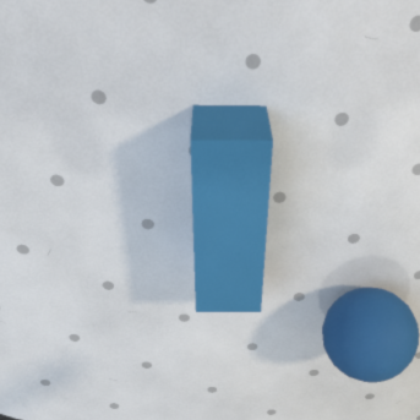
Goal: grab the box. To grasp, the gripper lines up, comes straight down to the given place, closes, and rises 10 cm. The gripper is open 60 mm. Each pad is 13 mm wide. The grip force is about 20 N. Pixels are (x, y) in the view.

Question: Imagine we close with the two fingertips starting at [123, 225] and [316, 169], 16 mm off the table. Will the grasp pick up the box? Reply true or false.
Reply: true
